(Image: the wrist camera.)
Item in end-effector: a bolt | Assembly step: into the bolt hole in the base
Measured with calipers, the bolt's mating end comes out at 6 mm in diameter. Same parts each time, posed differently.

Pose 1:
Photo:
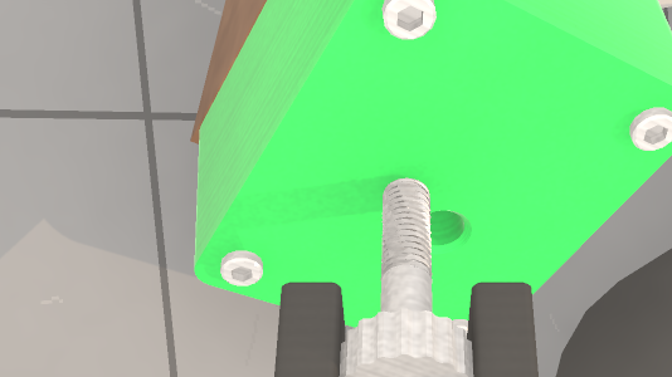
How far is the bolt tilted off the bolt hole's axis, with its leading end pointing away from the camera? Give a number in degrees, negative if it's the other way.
1.1

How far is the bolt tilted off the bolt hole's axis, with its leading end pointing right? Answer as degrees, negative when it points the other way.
5.7

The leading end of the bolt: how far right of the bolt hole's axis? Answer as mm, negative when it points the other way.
-3.6
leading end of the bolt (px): (406, 194)
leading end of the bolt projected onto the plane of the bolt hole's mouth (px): (405, 190)

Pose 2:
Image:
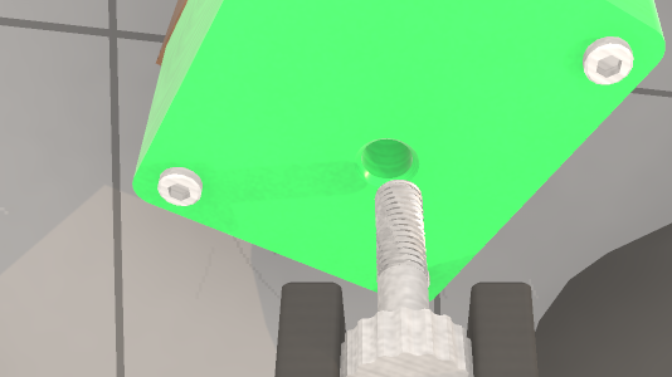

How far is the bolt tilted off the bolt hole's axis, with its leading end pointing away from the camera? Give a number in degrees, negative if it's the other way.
0.8

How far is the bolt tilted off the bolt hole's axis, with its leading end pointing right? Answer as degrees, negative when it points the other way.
-2.0

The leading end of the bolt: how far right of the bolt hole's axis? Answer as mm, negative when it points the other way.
1.5
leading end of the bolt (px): (398, 196)
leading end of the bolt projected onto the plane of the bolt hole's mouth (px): (398, 173)

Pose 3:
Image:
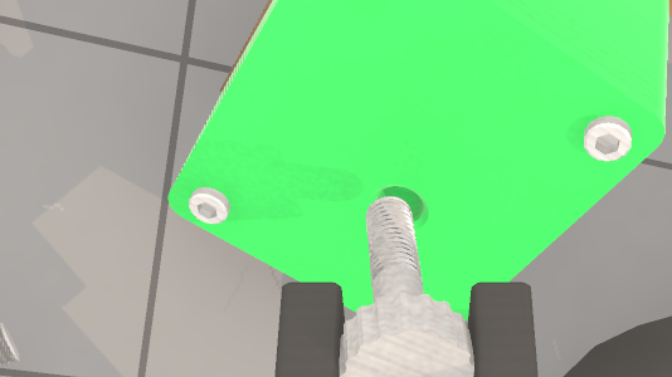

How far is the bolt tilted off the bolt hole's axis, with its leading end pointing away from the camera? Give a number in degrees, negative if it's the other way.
10.9

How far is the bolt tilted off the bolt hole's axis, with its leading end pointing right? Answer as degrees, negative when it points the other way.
-13.1

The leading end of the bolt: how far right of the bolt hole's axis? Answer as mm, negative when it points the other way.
-1.0
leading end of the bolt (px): (388, 214)
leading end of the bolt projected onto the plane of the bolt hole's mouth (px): (396, 188)

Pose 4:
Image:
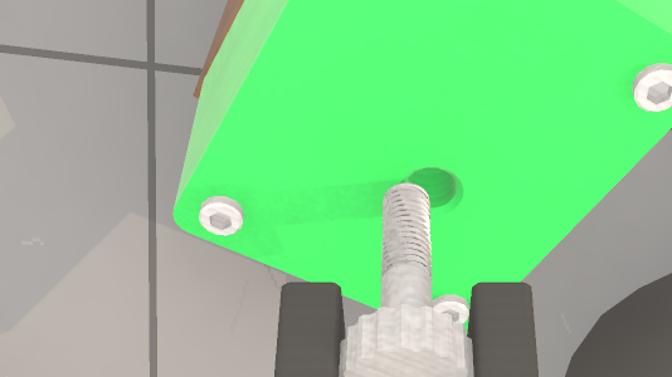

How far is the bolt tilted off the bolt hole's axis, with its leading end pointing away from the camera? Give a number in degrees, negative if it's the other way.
0.0

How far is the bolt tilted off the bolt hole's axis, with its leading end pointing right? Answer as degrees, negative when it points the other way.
0.0

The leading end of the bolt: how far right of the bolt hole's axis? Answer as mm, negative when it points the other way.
-3.0
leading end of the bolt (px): (406, 200)
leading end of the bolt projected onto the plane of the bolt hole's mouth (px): (406, 197)

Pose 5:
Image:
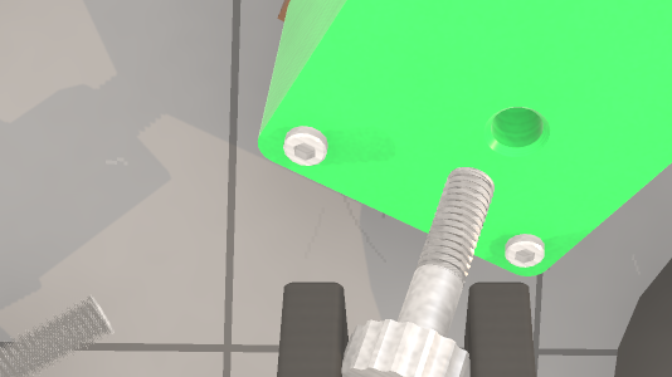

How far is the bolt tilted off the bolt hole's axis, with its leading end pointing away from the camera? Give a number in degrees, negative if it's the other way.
-7.0

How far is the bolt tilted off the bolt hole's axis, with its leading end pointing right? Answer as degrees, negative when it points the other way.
13.4

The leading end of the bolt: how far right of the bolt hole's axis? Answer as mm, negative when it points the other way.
-5.3
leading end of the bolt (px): (471, 181)
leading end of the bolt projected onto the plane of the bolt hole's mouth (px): (473, 140)

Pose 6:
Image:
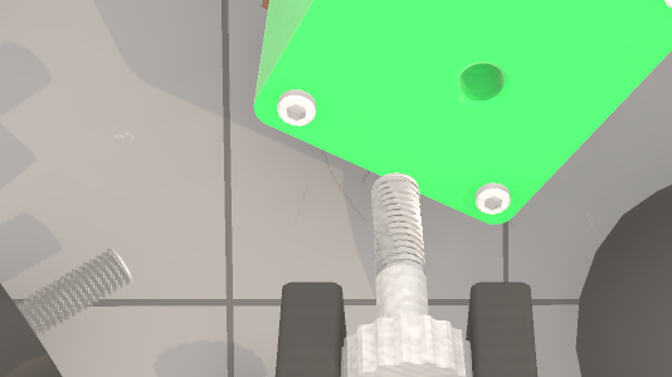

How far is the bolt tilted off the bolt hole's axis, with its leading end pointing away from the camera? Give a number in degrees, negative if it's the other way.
-3.5

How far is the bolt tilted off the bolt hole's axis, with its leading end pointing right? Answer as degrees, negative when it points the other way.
-2.6

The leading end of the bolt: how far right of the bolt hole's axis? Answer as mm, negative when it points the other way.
-11.8
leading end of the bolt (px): (395, 188)
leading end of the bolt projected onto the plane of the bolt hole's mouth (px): (396, 64)
